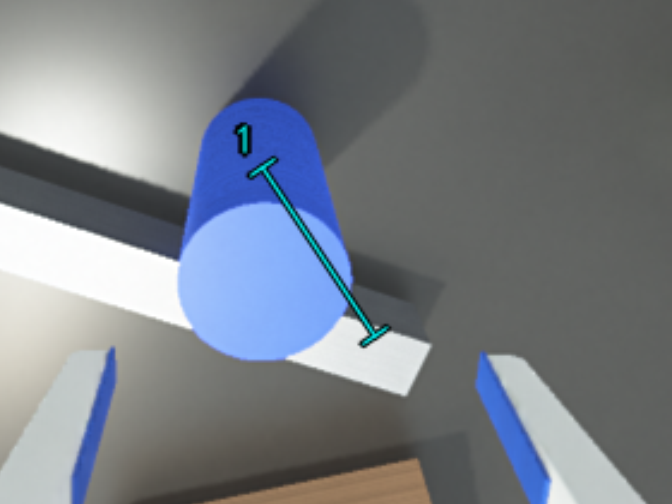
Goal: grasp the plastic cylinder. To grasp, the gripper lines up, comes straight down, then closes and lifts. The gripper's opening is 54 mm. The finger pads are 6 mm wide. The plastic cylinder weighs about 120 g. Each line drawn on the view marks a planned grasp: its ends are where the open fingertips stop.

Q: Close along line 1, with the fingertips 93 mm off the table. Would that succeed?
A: No.
